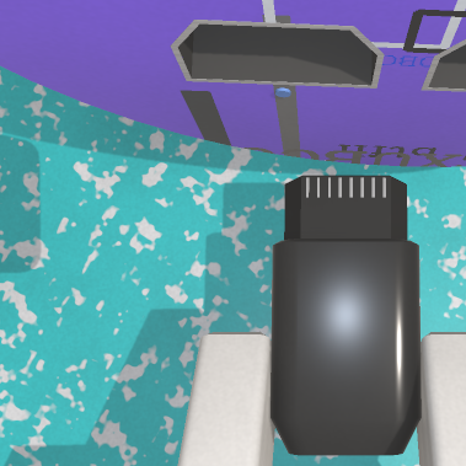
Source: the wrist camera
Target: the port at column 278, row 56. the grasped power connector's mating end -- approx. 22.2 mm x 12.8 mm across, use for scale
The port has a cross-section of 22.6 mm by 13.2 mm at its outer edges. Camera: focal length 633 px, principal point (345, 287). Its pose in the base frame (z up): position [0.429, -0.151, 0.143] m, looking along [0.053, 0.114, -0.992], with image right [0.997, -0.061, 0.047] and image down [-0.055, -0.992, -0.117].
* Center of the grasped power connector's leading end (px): (345, 185)
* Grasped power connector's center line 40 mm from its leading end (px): (345, 406)
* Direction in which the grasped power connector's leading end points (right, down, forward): [0.00, -0.99, 0.11]
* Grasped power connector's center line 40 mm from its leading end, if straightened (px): (341, 406)
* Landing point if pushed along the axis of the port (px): (346, 171)
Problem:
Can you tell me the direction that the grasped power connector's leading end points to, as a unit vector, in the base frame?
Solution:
[0.06, 1.00, 0.00]
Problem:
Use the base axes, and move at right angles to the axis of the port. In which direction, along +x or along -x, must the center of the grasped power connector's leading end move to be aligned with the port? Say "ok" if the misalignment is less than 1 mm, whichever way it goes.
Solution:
-x
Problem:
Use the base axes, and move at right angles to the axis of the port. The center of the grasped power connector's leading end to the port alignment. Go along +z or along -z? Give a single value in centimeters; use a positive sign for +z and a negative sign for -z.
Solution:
4.34
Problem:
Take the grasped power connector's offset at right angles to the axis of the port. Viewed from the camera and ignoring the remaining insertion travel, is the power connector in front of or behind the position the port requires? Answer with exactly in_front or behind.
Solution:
behind
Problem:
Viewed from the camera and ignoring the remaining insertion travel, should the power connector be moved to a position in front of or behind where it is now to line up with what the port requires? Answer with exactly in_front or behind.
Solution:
in_front
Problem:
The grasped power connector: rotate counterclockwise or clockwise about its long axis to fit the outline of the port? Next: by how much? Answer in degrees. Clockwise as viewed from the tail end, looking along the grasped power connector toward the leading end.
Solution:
Clockwise, 3°
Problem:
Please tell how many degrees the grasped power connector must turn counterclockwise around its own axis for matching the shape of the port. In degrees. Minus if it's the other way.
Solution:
-3
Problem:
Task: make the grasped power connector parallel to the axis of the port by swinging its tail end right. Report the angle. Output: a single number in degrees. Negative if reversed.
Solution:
-1
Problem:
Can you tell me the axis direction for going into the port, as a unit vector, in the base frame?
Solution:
[0.08, 1.00, 0.00]
